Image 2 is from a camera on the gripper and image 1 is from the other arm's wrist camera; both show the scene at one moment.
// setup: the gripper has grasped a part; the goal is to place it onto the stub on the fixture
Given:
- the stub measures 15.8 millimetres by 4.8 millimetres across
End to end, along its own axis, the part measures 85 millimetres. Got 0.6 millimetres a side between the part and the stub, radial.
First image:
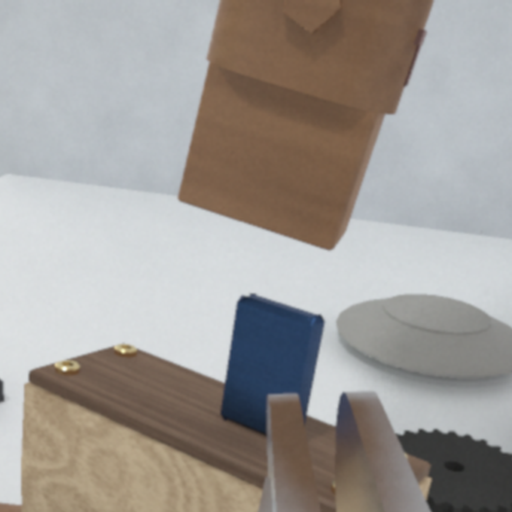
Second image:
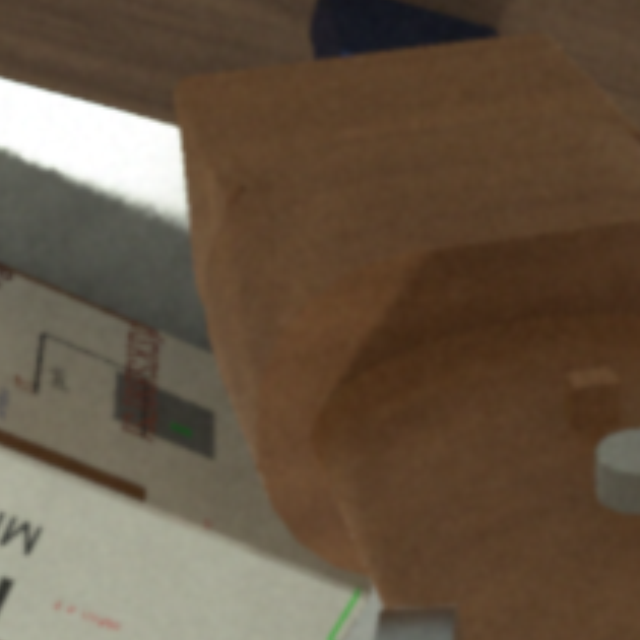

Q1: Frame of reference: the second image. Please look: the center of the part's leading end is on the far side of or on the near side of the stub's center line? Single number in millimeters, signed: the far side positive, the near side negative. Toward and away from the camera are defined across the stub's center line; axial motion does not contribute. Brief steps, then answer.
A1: The second image: leading end at (372, 165), stub at (431, 112)
The first image: leading end at (263, 217), stub at (281, 305)
Let g be the gap along the axis, d the offset away from the second image's camera, and s the offset to the right in the second image
s ≈ -5.4 mm
In the second image it looks 2.0 mm out along the axis: 0.31 g + 0.95 d + 0.05 s = 2.0
In the first image it looks 14.3 mm out along the axis: 0.96 g - 0.27 d + 0.02 s = 14.3
Solving: g = 14.4 mm, d = -2.3 mm
Final answer: -2.3

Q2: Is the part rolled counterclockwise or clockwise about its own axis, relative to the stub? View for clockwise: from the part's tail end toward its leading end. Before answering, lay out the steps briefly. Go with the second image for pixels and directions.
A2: Across its leading end, its midline runs from (184, 191) to (555, 141)
Matched to the stub, that would run from (189, 123) to (545, 205)
So it's rolled about 21° counterclockwise
Final answer: Counterclockwise

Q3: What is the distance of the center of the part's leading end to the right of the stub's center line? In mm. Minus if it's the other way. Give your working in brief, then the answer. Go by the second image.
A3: Leading end at (372, 165), stub at (431, 112)
Gap along the axis ≈ 14.3 mm
Pushed straight on, it lands at (357, 106)
Its miss has a component of 69.6 px left
Scale that way ≈ 12.83 px/mm
Offset = 69.6 / 12.83 = 5.4 mm
Final answer: -5.4

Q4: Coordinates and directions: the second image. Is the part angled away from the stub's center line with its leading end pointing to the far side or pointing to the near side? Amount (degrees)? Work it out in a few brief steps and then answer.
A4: Leading end at (372, 165)
50 mm back along its center line: (576, 483)
If it were straight, that would be at (454, 472)
The difference has a component of 51.8 px to the far side
At about 16.59 px/mm, that's 51.8 / 16.59 = 3.1 mm
Its tail end leans asin(3.1 / 50) = 4° that way, so its leading end points to the near side
Final answer: Near side, 4°

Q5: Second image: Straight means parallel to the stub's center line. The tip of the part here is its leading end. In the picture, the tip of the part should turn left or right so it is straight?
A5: right

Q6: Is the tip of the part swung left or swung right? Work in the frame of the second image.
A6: It's swung left.
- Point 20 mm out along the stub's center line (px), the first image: (301, 190)
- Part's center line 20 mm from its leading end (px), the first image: (297, 97)
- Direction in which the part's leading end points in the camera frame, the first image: [-0.24, 0.85, 0.47]
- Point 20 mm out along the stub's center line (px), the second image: (462, 198)
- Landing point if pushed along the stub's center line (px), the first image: (251, 297)

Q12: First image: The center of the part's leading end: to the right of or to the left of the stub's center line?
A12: Left

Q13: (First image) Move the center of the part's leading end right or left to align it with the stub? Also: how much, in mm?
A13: Right, 5.6 mm
